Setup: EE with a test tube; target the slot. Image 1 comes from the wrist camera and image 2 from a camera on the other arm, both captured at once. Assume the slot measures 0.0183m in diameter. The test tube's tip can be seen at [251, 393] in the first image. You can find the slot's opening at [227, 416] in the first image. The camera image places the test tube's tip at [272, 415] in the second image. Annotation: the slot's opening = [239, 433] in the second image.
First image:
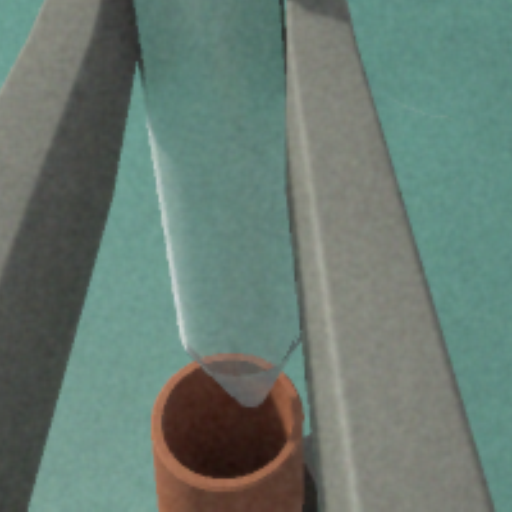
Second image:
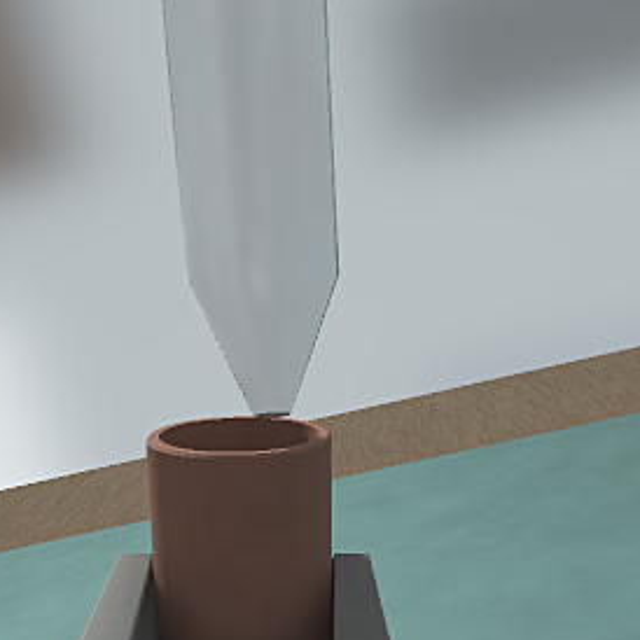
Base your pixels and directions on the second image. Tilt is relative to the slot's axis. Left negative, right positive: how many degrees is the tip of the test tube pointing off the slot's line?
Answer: 3°
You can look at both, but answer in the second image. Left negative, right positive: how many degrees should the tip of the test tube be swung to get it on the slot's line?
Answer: -3°
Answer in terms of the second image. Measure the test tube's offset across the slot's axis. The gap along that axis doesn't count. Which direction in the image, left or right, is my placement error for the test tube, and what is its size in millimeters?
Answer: Right, 4 mm
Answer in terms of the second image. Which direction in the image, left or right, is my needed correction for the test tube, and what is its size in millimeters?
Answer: Left, 4 mm
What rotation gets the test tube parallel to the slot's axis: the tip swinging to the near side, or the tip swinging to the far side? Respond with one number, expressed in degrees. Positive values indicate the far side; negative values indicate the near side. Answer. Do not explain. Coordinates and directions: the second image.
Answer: +2
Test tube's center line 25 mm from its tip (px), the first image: [237, 269]
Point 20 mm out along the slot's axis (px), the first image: [223, 320]
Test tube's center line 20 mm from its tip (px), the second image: [259, 232]
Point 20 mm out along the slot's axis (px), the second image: [233, 252]
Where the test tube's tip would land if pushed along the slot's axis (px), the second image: [272, 433]
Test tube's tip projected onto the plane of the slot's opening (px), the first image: [251, 403]
